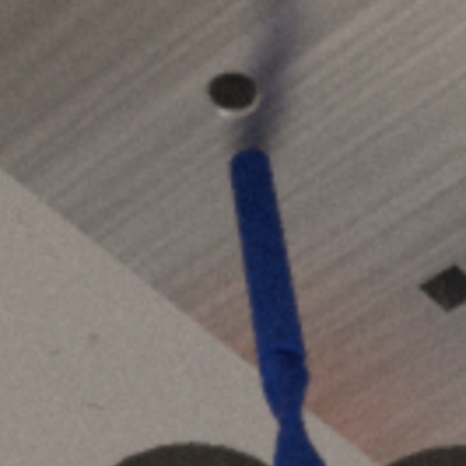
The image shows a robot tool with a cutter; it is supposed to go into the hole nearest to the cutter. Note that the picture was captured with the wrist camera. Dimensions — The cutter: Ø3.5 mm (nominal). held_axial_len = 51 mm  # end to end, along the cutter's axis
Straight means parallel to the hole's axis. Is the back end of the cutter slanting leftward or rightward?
It slants rightward.
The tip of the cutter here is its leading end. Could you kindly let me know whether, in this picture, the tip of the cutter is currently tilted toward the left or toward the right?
The tip is tilted toward the left.
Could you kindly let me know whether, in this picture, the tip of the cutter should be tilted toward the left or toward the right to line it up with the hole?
The tip should be tilted toward the right.
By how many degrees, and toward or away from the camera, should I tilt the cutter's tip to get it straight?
2 degrees, toward the camera.
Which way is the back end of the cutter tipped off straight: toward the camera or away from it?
The back end is tipped toward the camera.
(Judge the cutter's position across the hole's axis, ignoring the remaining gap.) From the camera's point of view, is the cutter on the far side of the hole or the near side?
The far side
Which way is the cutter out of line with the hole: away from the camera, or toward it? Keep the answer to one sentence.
It is out of line away from the camera.
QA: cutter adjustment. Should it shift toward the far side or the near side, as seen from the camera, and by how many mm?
Near side, 6.6 mm
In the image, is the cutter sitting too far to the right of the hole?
Yes
